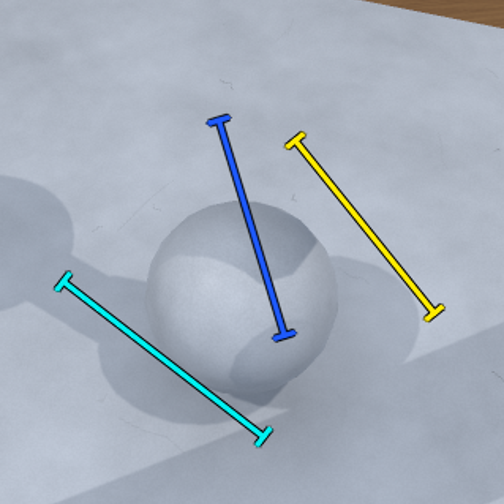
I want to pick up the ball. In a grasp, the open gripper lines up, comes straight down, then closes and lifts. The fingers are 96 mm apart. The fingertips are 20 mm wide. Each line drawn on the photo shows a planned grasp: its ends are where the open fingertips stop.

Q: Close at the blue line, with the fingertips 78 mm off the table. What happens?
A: The fingers miss it, and close on air.
